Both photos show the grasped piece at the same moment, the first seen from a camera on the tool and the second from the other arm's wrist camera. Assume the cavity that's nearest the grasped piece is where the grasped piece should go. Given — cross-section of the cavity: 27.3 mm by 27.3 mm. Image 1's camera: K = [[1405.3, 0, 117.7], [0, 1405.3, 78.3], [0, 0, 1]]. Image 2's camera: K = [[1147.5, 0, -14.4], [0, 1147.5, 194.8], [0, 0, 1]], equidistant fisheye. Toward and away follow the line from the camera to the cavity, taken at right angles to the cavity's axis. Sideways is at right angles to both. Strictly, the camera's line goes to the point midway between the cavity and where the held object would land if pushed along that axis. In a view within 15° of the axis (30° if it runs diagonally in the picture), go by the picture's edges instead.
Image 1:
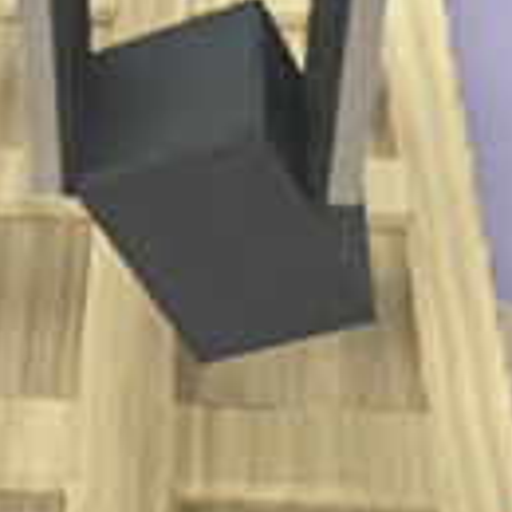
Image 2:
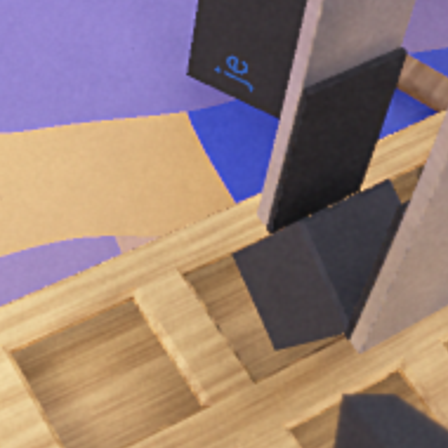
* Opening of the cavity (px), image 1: [301, 303]
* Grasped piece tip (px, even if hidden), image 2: [294, 282]
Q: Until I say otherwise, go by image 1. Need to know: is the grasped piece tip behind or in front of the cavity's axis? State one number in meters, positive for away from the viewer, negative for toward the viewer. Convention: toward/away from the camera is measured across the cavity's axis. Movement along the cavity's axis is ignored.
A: -0.0017
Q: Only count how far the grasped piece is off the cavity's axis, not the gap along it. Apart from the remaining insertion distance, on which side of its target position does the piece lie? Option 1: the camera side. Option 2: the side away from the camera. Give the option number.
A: 1
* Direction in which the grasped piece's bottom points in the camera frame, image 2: [-0.16, 0.22, 0.96]
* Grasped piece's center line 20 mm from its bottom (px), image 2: [340, 264]
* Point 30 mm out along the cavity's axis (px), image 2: [306, 205]
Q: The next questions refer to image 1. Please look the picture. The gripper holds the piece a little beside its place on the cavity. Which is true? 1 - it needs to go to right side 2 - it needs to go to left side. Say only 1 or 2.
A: 1
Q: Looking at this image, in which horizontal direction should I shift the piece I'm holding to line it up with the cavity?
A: To the right.
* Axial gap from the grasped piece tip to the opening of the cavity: 0.0066 m
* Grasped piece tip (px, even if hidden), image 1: [286, 276]
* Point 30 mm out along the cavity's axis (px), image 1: [321, 119]
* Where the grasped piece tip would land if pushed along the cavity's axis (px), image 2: [288, 300]
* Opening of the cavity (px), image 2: [276, 294]
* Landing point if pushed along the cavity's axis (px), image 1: [283, 312]
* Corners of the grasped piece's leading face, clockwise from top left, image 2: [235, 256], [313, 220], [352, 306], [275, 345]
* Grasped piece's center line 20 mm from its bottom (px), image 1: [214, 161]
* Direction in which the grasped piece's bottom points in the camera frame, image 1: [0.45, 0.68, 0.57]
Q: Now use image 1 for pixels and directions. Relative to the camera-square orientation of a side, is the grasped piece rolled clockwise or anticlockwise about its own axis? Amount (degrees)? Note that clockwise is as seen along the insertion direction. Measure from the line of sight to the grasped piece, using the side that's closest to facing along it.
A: 22.9° clockwise
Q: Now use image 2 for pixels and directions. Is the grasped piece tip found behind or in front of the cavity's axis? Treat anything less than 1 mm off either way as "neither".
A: neither
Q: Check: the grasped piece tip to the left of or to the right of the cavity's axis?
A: Right
